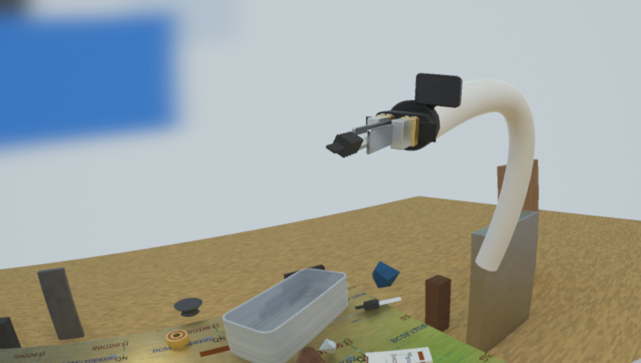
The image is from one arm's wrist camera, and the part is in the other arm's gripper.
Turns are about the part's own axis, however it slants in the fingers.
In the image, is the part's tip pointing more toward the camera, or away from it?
Toward
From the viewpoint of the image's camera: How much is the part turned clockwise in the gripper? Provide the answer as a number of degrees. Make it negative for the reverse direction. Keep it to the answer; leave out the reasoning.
26
